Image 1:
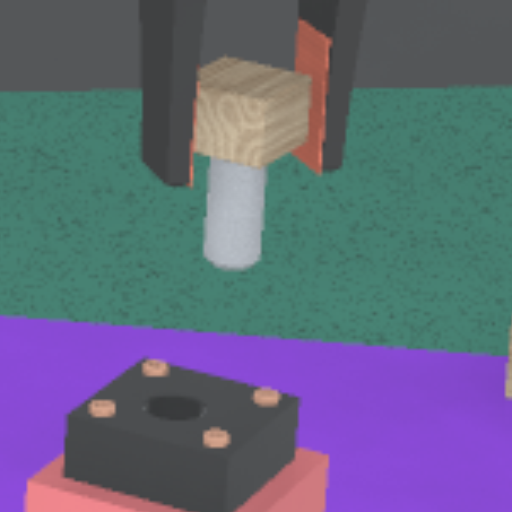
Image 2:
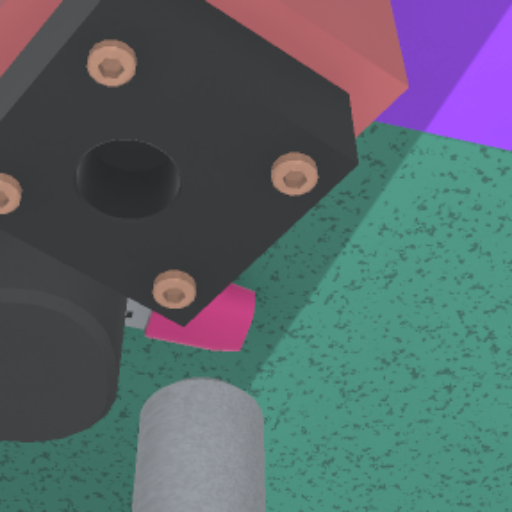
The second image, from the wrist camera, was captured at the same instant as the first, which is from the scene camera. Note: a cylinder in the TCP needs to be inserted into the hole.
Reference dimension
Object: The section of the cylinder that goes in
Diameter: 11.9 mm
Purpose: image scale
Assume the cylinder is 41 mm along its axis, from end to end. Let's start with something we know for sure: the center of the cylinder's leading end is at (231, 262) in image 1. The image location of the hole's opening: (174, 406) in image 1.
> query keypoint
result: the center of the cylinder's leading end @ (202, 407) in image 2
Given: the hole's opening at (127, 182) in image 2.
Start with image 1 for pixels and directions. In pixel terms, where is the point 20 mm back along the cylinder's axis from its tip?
(237, 171)
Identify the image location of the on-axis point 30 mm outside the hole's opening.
(183, 273)
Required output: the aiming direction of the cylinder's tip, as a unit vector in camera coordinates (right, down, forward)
[-0.07, 0.97, 0.23]
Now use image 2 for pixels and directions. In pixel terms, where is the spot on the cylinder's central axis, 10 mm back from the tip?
(199, 501)
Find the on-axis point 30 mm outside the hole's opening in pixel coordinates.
(101, 385)
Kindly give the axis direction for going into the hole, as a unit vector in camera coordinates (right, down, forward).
[0.02, -0.51, 0.86]
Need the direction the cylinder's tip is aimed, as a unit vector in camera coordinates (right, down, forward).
[0.02, -0.51, 0.86]
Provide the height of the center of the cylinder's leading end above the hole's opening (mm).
32
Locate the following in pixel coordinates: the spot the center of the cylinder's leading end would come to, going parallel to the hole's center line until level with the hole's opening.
(209, 183)
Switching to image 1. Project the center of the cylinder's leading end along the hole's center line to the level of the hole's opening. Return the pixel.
(221, 405)
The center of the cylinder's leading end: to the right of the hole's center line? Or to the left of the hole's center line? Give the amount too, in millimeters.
10 mm right
